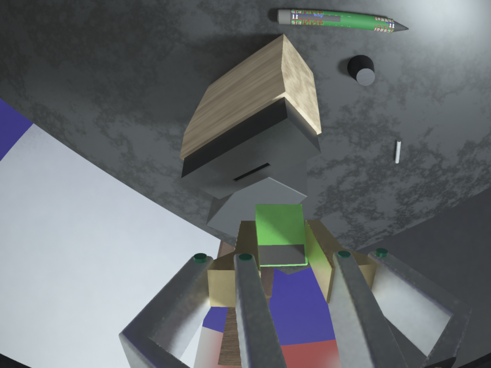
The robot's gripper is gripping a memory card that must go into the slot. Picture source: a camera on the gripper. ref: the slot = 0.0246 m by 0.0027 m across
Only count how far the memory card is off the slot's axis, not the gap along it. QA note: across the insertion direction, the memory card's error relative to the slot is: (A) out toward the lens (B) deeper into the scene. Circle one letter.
A
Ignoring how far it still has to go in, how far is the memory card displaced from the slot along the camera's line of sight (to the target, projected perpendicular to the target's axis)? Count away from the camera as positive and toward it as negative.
-1.5 mm
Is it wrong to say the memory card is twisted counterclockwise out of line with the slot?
Yes
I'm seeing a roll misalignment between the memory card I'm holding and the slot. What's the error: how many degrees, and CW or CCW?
40° CW
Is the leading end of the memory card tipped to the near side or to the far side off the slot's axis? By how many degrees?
0°
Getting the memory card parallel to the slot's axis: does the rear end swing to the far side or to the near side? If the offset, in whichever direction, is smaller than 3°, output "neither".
neither
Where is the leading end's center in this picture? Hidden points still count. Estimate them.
[278, 205]
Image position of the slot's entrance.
[251, 173]
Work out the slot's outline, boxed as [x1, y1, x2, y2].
[233, 163, 270, 181]
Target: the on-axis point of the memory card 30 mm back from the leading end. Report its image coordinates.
[282, 261]
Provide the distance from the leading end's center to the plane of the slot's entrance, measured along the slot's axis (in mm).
22.0 mm
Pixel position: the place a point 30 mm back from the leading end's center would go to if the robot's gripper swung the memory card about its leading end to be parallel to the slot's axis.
[282, 261]
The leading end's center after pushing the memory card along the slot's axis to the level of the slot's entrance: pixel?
[276, 170]
